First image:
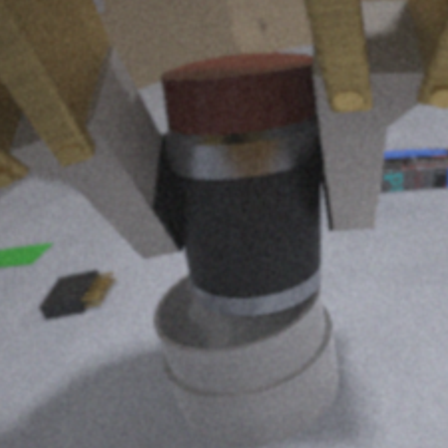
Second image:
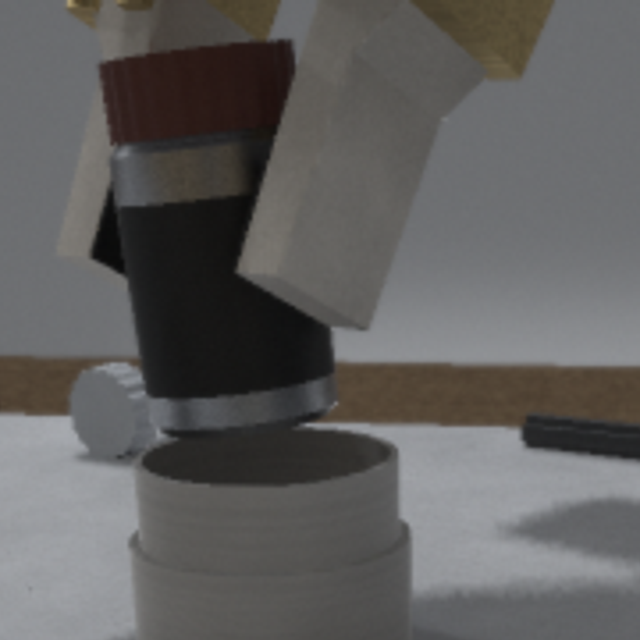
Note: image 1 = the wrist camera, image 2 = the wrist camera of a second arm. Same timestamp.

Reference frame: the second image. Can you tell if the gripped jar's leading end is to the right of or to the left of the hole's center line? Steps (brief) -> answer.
Leading end at (246, 421), hole at (266, 455)
Gap along the axis ≈ 4.5 mm
Pushed straight in, it lands at (247, 447)
Its miss has a component of 18.3 px left
Scale that way ≈ 5.71 px/mm
Offset = 18.3 / 5.71 = 3.2 mm
So: left
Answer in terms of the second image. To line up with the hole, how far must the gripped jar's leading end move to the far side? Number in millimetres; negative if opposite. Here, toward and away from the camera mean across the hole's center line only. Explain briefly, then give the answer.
The second image: leading end at (246, 421), hole at (266, 455)
The first image: leading end at (257, 284), hole at (234, 296)
Let g be the gap along the axis, d the offset away from the second image's camera, and s the offset to the right in the second image
s ≈ -3.2 mm
In the second image it looks 5.9 mm out along the axis: 0.98 g + 0.22 d = 5.9
In the first image it looks 1.5 mm out along the axis: 0.83 g - 0.47 d - 0.3 s = 1.5
Solving: g = 4.5 mm, d = 6.8 mm
So: -6.8
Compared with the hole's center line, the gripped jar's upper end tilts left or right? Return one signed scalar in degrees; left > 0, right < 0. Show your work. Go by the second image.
Leading end at (246, 421)
50 mm back along its center line: (203, 111)
If it were straight, that would be at (228, 109)
The difference has a component of 25.4 px left
At about 6.16 px/mm, that's 25.4 / 6.16 = 4.1 mm
Its upper end leans asin(4.1 / 50) = 5° that way, so its leading end points right
So: 5
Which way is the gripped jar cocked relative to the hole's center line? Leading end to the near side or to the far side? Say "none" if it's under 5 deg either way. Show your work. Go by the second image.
If it were straight, the gripped jar would be seen about 78° from end-on
It's seen about 81° from end-on
Its upper end leans 81 - 78 = 3° to the far side, so its leading end points to the near side
So: none
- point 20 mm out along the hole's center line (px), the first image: (218, 234)
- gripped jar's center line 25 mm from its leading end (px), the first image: (249, 199)
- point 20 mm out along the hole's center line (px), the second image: (260, 335)
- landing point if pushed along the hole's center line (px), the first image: (260, 298)
